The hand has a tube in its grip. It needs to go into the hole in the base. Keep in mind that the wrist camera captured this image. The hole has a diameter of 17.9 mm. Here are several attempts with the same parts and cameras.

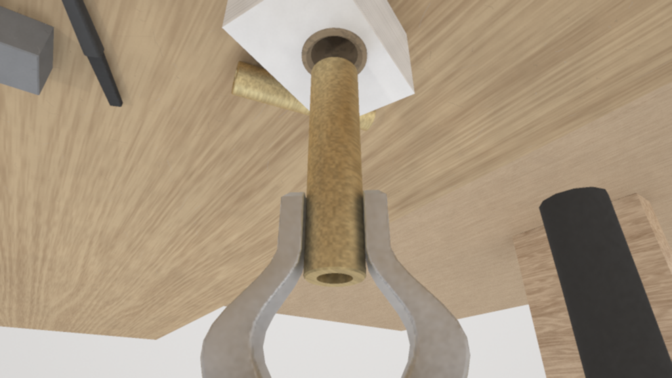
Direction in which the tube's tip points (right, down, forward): [0.00, -0.87, 0.49]

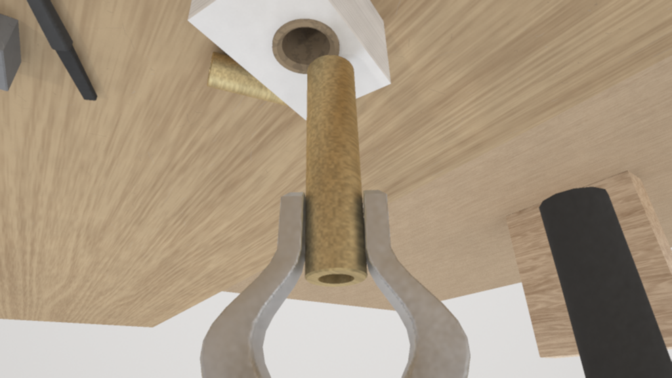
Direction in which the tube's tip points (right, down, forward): [-0.03, -0.88, 0.47]

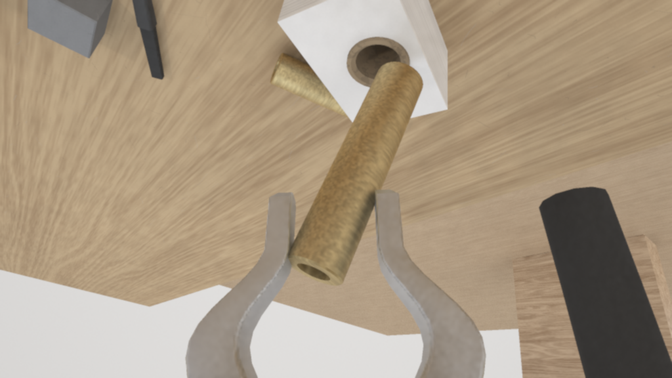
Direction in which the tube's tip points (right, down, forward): [0.38, -0.81, 0.44]

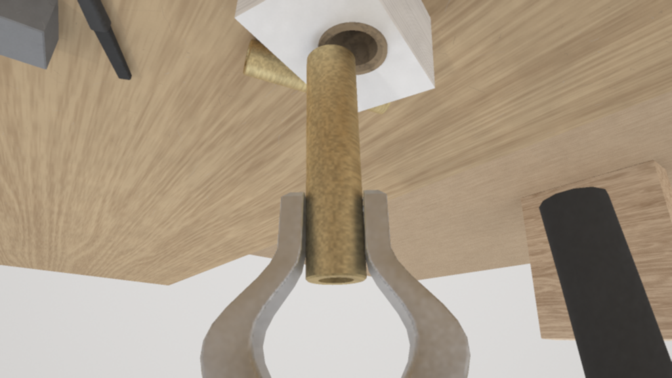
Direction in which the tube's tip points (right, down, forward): [-0.02, -0.92, 0.38]

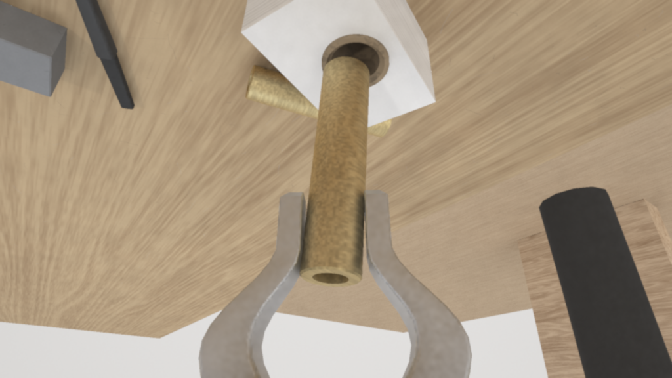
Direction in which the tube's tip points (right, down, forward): [0.07, -0.87, 0.49]
